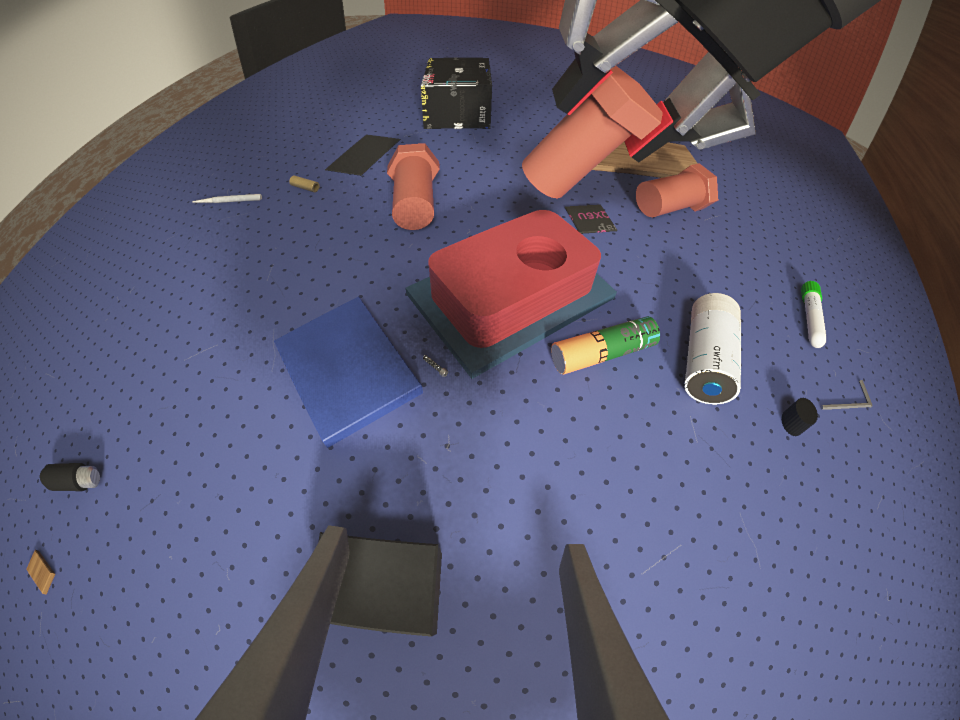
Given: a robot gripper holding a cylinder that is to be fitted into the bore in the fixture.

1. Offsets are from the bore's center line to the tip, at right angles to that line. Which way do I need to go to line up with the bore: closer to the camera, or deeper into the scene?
Closer to the camera.

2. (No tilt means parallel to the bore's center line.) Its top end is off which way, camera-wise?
Toward the camera.

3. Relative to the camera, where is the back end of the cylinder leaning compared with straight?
Toward the camera

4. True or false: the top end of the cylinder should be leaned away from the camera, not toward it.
True

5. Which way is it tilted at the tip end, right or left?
left

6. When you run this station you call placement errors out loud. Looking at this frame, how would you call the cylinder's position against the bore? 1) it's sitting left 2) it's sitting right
1
